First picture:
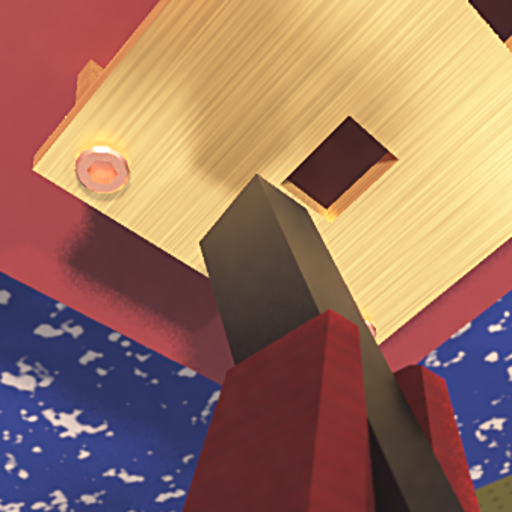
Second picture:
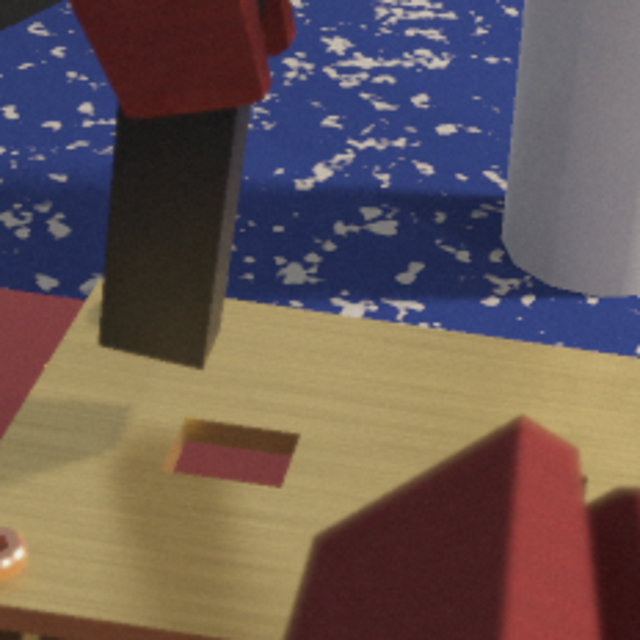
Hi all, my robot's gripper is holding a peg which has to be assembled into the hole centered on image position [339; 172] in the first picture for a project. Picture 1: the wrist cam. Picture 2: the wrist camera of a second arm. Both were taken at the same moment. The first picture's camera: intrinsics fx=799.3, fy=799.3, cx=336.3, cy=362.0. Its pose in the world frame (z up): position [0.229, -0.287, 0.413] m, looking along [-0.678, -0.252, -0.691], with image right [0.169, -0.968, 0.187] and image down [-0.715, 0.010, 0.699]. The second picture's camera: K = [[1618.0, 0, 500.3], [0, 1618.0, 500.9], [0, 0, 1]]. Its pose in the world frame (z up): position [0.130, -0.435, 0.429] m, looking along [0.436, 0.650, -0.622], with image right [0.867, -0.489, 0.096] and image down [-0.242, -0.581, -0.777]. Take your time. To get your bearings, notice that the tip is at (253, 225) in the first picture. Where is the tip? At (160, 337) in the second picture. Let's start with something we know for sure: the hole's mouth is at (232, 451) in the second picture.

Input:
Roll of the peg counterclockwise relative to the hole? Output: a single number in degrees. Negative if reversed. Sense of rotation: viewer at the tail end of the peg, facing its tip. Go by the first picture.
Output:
1.5
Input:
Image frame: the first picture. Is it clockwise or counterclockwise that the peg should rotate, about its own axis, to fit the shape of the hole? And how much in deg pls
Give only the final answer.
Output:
1.5 degrees clockwise
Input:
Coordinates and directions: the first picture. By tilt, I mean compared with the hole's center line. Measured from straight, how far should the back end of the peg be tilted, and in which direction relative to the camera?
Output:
3.8°, away from the camera
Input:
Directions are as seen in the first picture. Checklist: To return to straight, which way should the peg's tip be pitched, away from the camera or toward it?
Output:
The tip should be pitched 3.8° toward the camera.
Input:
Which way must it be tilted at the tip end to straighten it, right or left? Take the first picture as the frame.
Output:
right
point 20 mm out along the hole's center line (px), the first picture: (375, 272)
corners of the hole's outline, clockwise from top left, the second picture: (185, 417), (301, 434), (281, 488), (160, 470)
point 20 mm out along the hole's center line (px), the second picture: (230, 280)
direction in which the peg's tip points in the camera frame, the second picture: [-0.22, 0.75, 0.62]
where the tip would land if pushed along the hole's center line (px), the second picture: (162, 397)
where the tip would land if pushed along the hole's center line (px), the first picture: (246, 189)
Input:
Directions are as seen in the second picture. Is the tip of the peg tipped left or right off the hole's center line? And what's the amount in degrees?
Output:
7.0 degrees left
